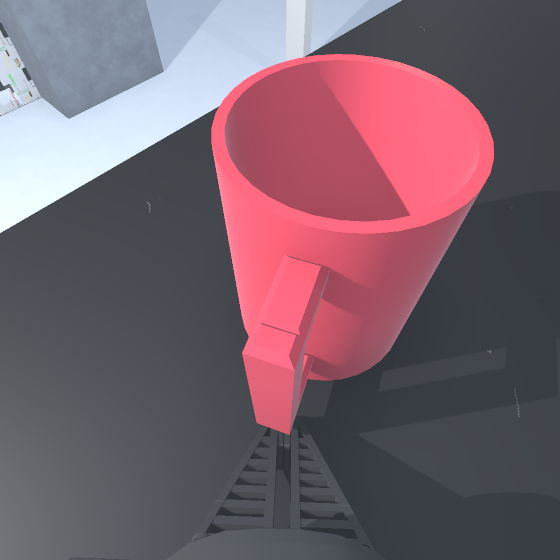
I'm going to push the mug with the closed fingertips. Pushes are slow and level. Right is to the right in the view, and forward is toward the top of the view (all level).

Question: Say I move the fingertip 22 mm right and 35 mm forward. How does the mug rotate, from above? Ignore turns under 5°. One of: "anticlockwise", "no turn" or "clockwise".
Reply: anticlockwise
